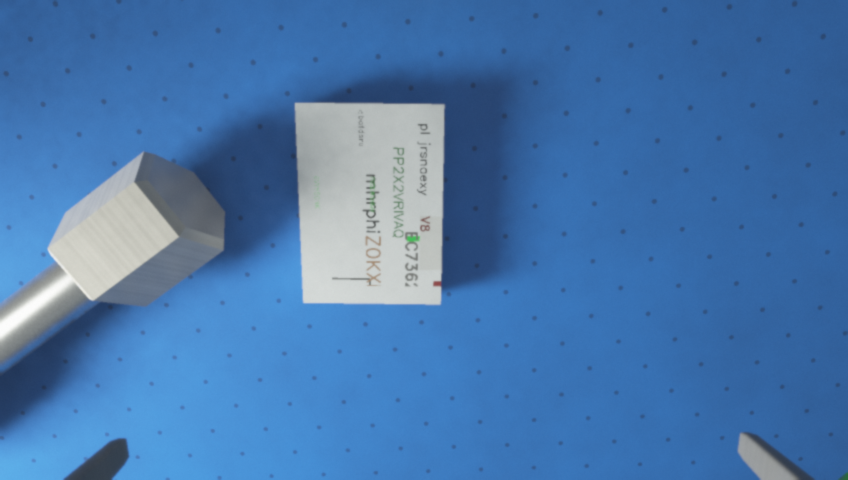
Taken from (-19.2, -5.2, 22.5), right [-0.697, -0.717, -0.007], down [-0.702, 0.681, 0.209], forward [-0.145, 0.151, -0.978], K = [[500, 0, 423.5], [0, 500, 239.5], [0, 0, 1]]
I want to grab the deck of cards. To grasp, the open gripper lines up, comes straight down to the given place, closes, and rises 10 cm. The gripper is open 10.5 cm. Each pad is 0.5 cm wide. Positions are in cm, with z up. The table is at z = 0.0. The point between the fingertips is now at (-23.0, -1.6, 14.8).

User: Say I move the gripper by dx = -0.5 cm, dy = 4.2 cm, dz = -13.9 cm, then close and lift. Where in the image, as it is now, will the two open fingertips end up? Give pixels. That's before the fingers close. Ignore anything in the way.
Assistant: (257, 324) and (486, 322)

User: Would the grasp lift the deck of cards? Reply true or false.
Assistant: false

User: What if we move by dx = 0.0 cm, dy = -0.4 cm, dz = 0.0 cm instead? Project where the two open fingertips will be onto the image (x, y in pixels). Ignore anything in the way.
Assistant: (141, 435) and (756, 429)

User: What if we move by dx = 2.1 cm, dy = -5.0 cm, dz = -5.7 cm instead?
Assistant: (310, 145) and (712, 139)

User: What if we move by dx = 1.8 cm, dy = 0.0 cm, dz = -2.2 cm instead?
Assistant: (123, 331) and (624, 325)

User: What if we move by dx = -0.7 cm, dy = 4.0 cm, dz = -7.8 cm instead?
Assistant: (205, 392) and (515, 389)
